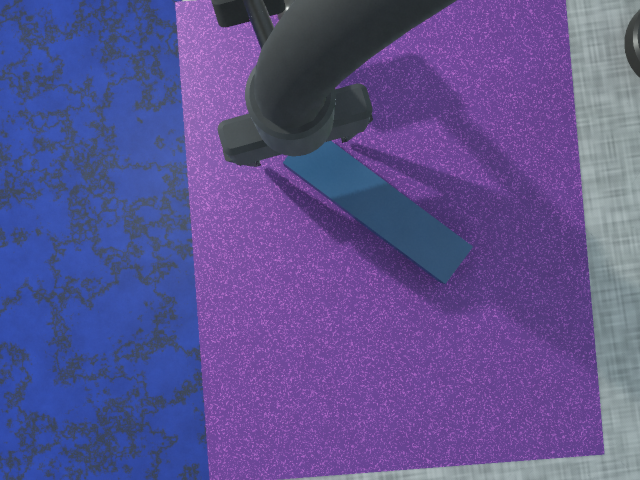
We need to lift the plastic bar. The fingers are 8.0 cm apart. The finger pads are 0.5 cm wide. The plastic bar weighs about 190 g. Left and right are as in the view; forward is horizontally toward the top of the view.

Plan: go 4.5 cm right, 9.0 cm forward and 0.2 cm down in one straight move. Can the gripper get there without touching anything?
Yes
